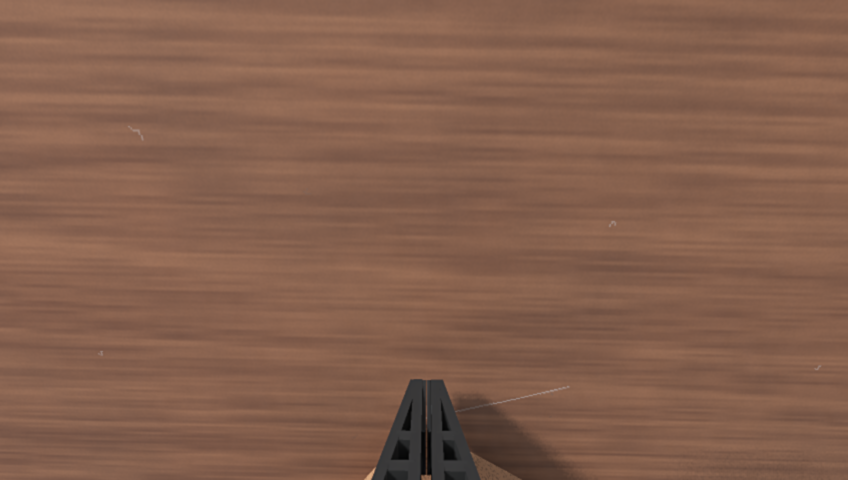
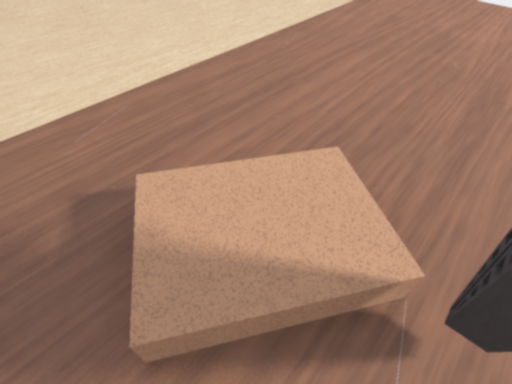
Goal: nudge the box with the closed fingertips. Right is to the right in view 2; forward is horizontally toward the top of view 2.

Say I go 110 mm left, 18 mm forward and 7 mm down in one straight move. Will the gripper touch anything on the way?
Yes.
